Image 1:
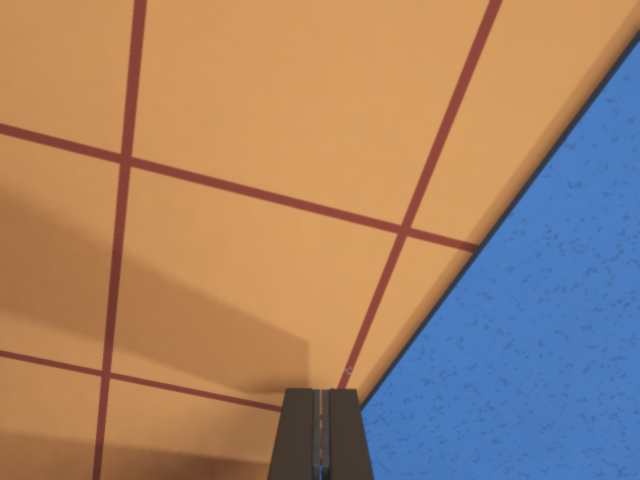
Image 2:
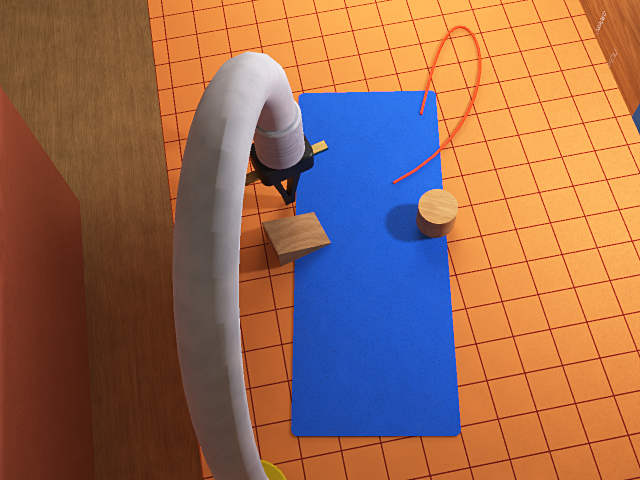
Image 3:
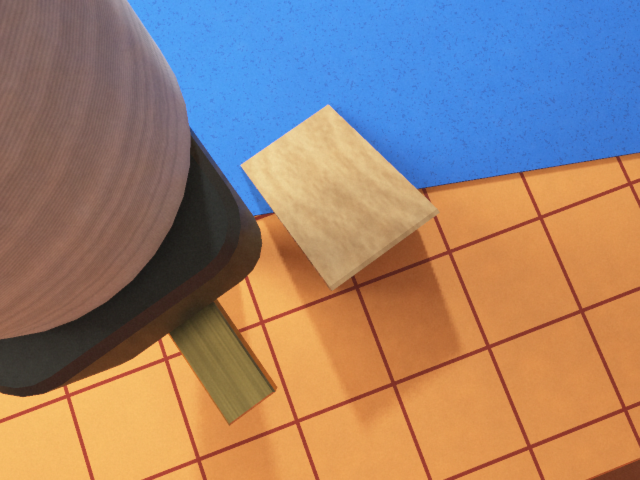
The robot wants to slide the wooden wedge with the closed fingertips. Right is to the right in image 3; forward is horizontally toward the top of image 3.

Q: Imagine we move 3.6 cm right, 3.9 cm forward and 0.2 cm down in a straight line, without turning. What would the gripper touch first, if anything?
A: The wooden wedge
